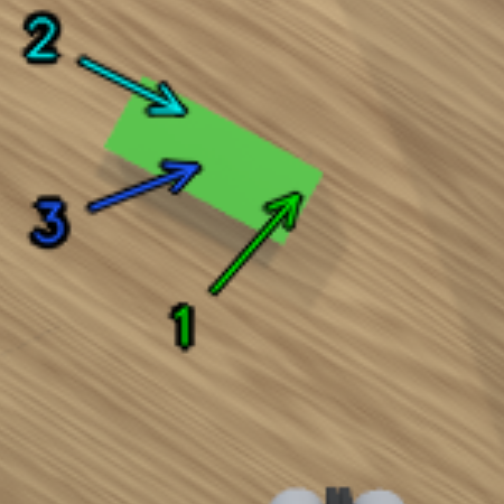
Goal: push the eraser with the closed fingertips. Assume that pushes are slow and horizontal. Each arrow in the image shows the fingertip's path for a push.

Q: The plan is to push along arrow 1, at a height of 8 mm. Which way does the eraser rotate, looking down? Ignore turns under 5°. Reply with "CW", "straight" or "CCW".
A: CCW
